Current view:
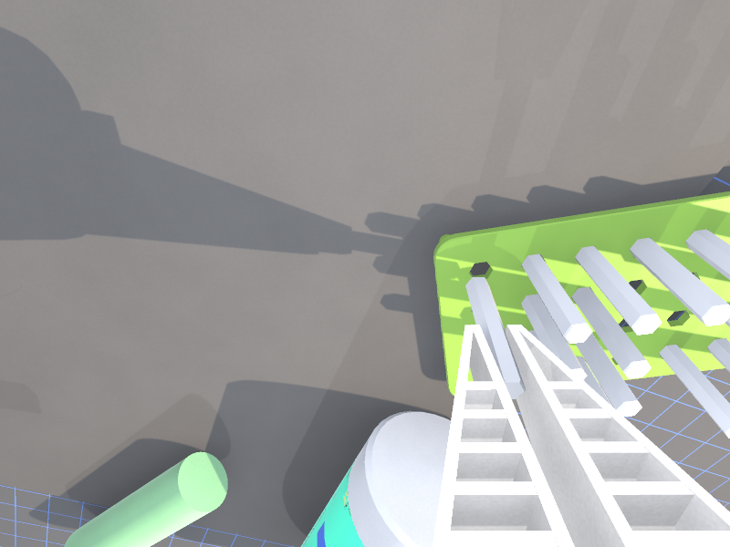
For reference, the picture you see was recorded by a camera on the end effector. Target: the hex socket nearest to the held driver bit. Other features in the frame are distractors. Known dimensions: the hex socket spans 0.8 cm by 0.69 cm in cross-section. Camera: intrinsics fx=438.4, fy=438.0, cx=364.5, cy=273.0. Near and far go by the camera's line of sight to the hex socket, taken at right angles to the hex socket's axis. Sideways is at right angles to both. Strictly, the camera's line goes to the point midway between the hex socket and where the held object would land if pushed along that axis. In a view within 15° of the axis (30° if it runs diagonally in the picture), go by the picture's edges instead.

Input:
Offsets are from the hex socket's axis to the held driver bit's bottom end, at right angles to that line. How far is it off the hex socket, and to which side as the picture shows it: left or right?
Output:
2.8 mm to the left
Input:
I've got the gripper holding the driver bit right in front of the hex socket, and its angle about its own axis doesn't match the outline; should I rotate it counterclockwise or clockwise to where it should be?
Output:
Rotate it 10° counterclockwise.
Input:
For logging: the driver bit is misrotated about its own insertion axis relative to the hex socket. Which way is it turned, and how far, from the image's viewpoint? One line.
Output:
clockwise 10 degrees
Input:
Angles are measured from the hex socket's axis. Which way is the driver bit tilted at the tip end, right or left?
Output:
Right
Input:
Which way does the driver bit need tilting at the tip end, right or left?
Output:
Left
